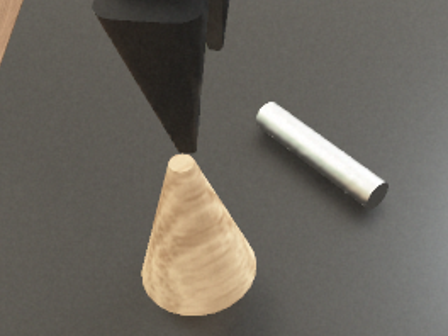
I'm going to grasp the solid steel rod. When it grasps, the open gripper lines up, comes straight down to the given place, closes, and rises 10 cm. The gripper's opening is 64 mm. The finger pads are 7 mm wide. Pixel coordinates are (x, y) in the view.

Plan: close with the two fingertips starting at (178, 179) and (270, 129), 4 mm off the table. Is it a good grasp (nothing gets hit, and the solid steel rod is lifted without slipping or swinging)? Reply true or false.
false
